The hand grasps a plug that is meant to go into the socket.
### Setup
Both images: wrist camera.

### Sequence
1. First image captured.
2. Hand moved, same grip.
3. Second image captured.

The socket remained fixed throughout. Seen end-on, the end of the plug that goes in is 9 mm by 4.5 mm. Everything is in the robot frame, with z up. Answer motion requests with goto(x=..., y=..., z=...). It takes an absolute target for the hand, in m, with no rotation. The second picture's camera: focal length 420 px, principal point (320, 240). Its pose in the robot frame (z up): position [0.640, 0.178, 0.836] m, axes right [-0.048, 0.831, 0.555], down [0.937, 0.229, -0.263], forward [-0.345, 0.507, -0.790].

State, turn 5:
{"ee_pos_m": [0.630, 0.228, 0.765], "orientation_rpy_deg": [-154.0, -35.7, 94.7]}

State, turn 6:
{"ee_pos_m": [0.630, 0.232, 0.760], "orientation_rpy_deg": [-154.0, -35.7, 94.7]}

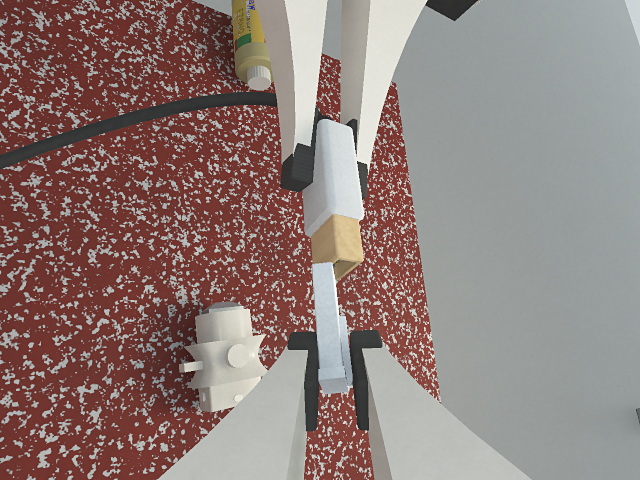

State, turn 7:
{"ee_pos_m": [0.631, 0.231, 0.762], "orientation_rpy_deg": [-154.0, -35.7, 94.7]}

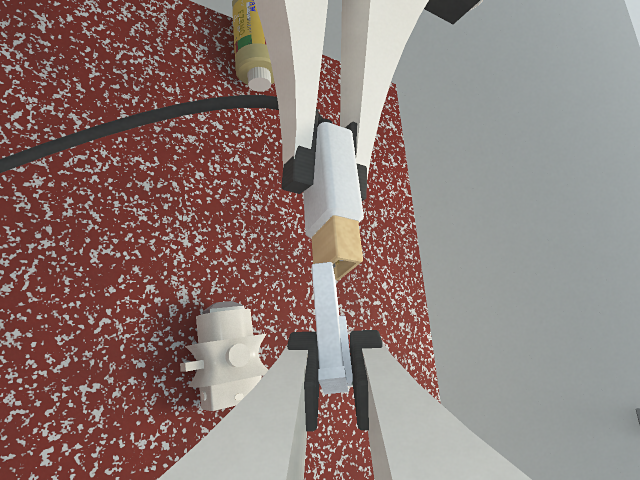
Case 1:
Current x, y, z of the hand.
[0.631, 0.231, 0.762]

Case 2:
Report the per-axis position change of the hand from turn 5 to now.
[0.001, 0.003, -0.003]
